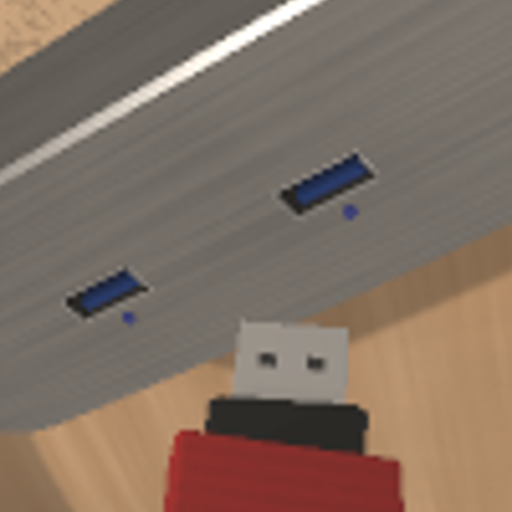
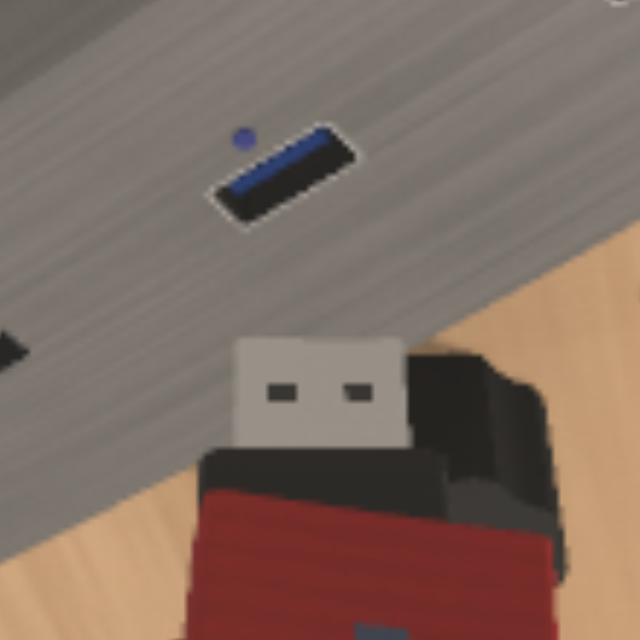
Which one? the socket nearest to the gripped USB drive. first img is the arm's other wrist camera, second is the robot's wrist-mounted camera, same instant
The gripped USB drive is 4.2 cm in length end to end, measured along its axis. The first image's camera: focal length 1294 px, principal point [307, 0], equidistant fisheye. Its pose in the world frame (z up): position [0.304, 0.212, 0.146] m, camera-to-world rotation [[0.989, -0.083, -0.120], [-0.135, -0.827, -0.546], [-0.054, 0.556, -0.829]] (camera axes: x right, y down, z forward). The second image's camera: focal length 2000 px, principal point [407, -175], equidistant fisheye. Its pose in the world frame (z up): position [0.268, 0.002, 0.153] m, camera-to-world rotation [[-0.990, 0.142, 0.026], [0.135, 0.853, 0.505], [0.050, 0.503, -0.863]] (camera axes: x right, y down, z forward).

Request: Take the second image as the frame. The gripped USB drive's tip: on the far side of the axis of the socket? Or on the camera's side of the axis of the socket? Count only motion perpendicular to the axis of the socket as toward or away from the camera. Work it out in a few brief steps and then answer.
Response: The second image: tip at [318, 358], socket at [284, 176]
The first image: tip at [294, 336], socket at [326, 185]
Let g be the gap along the axis, d the offset away from the second image's camera, and s the offset to the right in the second image
s ≈ 2.5 mm
In the second image it looks 13.3 mm out along the axis: 0.65 g + 0.76 d - 0.01 s = 13.3
In the first image it looks 17.1 mm out along the axis: 0.67 g - 0.74 d + 0.01 s = 17.1
Solving: g = 23.1 mm, d = -2.2 mm
=> camera's side
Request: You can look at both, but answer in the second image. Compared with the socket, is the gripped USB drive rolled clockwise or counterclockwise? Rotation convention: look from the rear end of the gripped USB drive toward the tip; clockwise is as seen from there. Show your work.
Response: Across its tip, its midline runs from [235, 357] to [401, 358]
Matched to the socket, that would run from [254, 393] to [385, 321]
So it's rolled about 39° clockwise
=> clockwise
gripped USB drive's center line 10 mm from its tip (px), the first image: [288, 406]
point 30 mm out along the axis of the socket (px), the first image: [313, 372]
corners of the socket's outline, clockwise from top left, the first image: [274, 194], [355, 152], [378, 177], [297, 217]
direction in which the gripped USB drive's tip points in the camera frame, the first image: [0.05, -0.56, 0.83]
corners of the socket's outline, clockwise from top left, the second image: [208, 193], [325, 122], [361, 157], [244, 227]
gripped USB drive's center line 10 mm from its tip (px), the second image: [321, 460]
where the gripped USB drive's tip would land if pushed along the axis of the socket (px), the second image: [314, 156]
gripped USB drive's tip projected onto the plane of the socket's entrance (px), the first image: [305, 196]
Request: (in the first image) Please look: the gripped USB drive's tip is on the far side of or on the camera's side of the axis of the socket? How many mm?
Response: 2.1 mm to the far side
